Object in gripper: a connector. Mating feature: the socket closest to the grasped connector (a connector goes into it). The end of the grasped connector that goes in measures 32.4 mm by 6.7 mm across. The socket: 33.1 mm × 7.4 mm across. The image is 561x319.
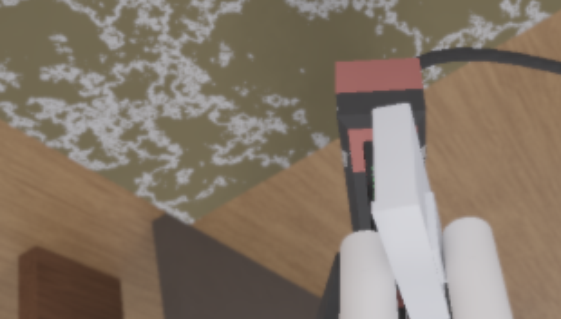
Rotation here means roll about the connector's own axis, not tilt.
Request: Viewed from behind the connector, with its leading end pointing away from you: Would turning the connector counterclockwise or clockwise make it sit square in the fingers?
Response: Clockwise
